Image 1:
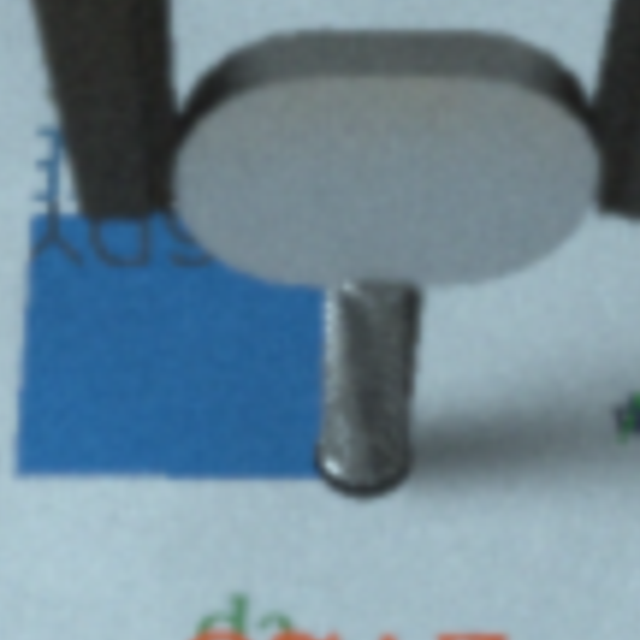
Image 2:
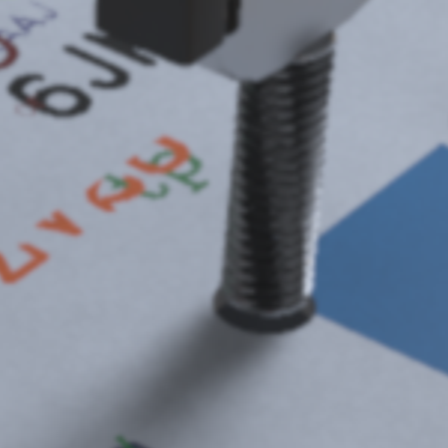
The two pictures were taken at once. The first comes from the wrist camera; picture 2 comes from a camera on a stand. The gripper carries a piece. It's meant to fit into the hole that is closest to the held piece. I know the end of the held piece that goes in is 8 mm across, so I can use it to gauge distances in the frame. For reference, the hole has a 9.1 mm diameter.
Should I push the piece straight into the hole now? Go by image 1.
Yes. It's lined up and straight, so guide it straight in.
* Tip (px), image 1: [364, 448]
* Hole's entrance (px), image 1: [363, 457]
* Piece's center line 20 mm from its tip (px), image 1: [374, 305]
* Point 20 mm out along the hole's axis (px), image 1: [373, 316]
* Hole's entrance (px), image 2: [264, 304]
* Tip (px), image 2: [265, 291]
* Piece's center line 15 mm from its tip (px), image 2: [279, 144]
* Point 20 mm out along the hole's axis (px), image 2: [282, 107]
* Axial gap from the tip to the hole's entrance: 1.4 mm
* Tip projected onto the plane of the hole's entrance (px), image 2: [264, 304]
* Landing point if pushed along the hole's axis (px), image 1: [363, 457]
